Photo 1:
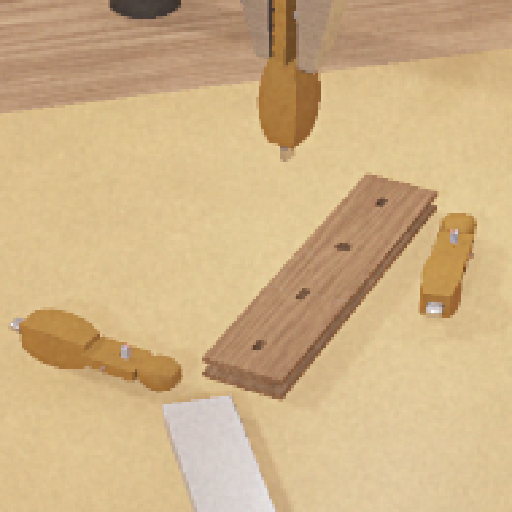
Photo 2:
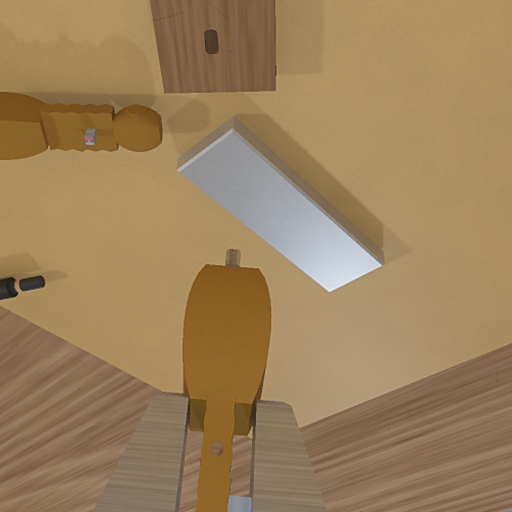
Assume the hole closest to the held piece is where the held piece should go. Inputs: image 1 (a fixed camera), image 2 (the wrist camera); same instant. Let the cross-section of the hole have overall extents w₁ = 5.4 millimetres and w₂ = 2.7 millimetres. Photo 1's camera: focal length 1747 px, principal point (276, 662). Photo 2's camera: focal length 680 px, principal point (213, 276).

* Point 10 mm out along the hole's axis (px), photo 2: (207, 70)
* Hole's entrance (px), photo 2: (211, 42)
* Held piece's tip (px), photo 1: (287, 157)
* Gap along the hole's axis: 58.2 mm
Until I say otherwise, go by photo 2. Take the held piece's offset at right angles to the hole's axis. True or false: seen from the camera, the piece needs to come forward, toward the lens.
False
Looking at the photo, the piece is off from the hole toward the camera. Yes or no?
Yes
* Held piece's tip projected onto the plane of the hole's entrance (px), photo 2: (250, 43)
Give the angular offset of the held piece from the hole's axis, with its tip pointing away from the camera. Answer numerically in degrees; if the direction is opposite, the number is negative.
1
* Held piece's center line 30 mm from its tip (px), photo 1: (290, 39)
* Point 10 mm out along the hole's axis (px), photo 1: (259, 314)
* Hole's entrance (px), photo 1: (259, 345)
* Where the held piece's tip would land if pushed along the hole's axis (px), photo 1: (284, 353)
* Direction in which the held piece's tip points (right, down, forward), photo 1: [-0.02, 0.72, 0.69]
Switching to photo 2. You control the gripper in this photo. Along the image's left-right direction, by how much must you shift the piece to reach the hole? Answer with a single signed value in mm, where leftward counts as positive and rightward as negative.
+7.7 mm
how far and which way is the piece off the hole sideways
7.7 mm right
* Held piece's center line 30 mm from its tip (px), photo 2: (217, 450)
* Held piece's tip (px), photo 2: (233, 259)
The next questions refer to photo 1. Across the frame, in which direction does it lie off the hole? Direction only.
right
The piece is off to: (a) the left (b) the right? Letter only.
b
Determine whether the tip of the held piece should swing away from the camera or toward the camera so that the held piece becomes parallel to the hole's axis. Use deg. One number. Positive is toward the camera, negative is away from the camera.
-1
